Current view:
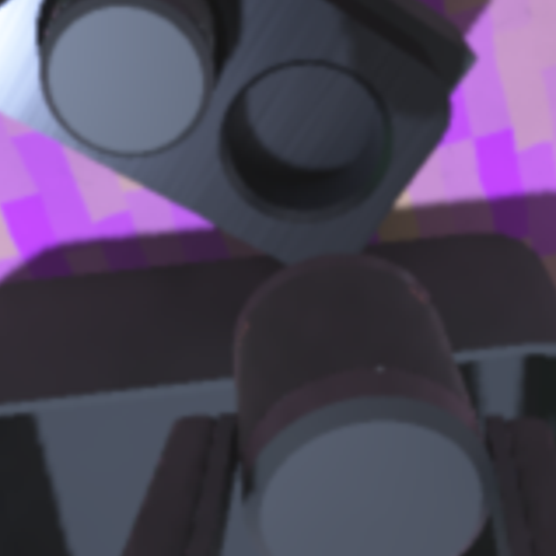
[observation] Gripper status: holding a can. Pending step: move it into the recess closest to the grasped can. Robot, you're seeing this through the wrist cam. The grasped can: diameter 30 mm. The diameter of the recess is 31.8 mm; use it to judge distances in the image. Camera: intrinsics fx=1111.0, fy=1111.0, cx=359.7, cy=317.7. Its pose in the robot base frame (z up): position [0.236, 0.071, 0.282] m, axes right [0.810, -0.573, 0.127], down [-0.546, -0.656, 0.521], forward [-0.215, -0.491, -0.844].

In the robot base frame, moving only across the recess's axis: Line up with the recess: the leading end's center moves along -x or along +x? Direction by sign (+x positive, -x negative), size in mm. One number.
+1.1
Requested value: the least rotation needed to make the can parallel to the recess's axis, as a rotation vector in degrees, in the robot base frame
[0, 0, 0]
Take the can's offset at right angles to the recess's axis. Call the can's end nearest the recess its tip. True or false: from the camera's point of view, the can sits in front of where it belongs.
True
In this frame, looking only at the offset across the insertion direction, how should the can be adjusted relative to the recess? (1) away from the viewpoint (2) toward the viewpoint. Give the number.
1
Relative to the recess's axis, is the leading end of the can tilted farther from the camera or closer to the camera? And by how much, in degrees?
0°
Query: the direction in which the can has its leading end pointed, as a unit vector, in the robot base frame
[0.00, -0.01, -1.00]
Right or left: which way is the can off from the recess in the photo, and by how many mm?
Left, 1.9 mm
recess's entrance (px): (307, 144)
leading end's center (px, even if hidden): (336, 337)
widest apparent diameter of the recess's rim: 156 px
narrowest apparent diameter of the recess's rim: 145 px
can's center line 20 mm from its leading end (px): (353, 419)
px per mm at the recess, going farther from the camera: 4.6
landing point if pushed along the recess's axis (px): (296, 140)
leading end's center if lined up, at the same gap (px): (351, 342)
